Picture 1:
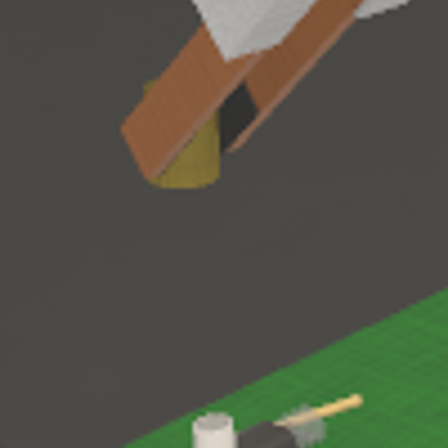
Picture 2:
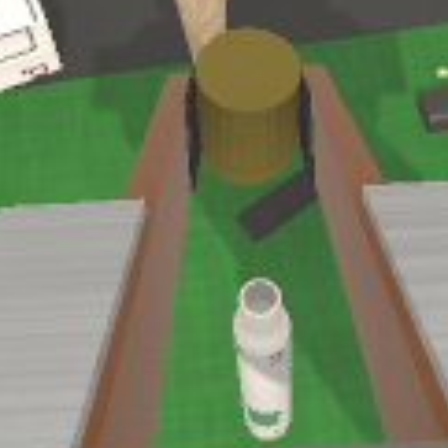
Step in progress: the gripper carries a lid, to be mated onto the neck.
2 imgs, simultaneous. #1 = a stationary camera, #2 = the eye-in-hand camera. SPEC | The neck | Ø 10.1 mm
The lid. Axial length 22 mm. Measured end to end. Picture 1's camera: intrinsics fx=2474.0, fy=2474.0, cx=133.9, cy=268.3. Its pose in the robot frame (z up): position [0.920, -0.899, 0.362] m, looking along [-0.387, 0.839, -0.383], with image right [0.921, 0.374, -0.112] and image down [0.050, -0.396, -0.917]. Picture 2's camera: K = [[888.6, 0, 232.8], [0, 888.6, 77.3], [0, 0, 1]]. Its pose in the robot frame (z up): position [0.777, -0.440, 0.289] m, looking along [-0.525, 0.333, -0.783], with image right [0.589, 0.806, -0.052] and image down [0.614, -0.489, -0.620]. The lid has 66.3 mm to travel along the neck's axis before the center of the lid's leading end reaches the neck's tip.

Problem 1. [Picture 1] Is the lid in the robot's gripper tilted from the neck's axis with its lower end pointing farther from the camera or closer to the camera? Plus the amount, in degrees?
0°
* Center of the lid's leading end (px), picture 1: (184, 175)
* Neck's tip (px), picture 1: (212, 422)
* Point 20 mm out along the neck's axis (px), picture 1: (204, 350)
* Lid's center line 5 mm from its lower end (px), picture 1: (183, 156)
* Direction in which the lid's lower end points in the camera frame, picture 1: [0.06, 0.92, 0.38]
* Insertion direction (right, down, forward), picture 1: [0.11, 0.92, 0.38]
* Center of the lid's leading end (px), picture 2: (247, 143)
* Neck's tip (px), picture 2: (259, 297)
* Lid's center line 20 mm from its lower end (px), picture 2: (248, 77)
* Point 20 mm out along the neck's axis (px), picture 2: (257, 259)
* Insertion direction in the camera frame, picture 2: [0.05, 0.62, 0.78]
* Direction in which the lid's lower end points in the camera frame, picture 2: [0.01, 0.60, 0.80]
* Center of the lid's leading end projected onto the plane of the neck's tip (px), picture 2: (258, 298)
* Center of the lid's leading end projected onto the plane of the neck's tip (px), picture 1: (211, 423)
